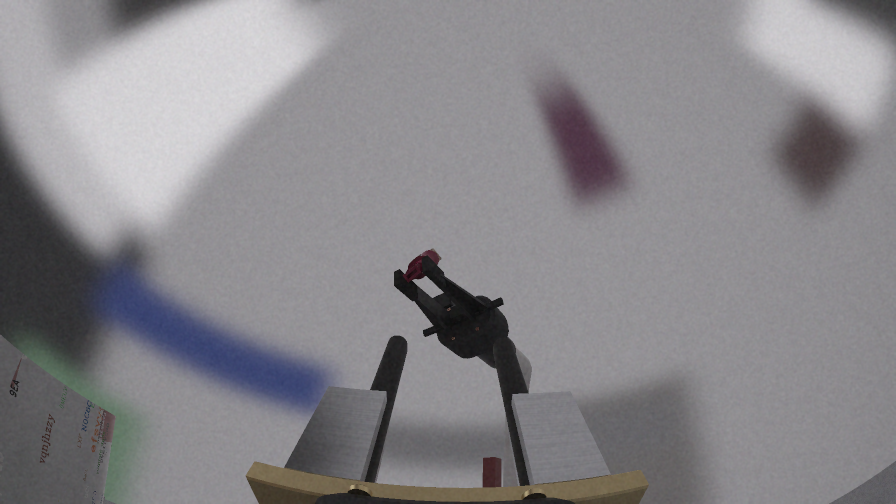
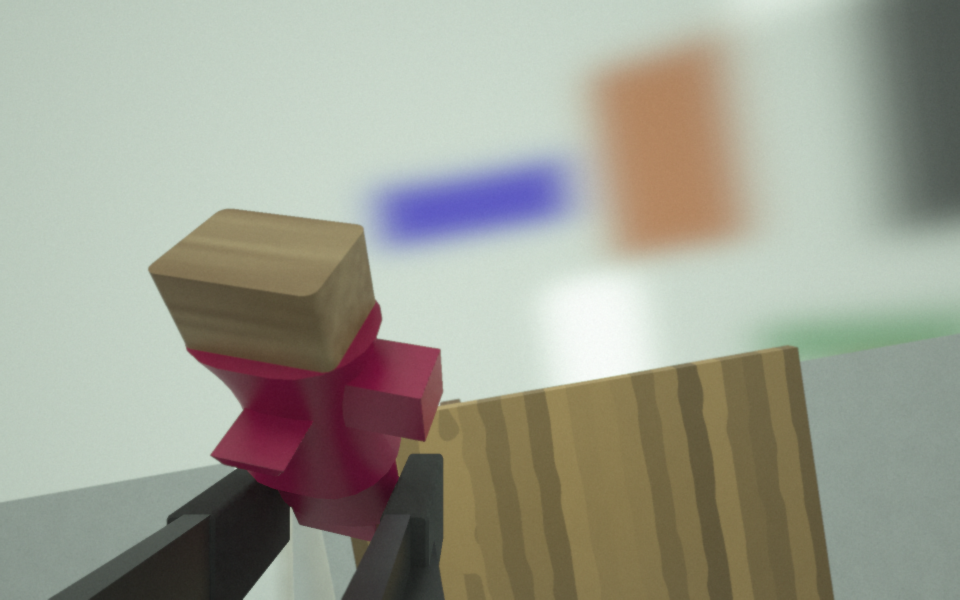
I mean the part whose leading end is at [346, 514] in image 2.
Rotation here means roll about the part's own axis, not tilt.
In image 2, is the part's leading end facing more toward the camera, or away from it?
Away
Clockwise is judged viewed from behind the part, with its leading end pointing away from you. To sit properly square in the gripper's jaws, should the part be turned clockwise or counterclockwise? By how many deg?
Counterclockwise, 13°
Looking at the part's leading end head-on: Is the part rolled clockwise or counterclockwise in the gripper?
Counterclockwise
